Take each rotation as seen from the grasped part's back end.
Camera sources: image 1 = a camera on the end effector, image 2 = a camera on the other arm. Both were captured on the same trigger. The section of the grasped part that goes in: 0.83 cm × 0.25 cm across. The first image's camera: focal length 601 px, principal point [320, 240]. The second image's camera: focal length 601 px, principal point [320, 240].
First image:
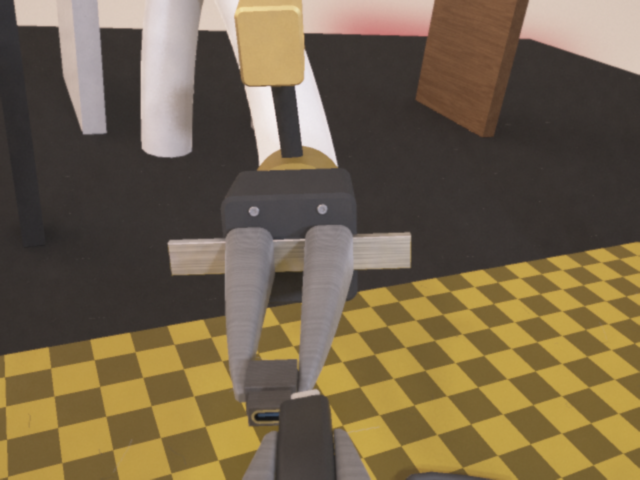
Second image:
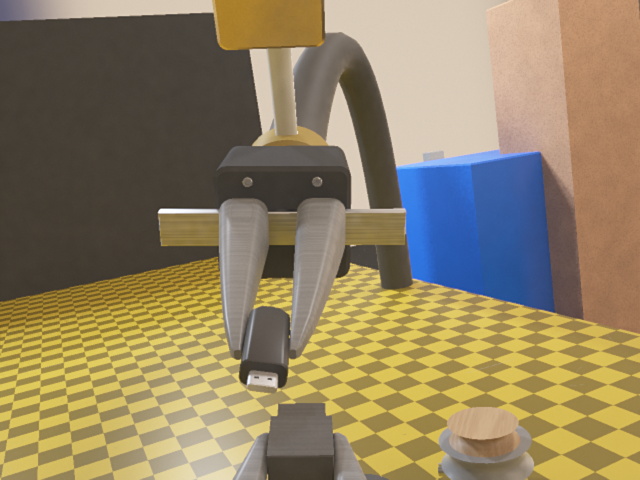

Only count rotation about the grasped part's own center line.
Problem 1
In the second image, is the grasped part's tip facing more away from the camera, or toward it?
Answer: toward

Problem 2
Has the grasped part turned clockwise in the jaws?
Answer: no
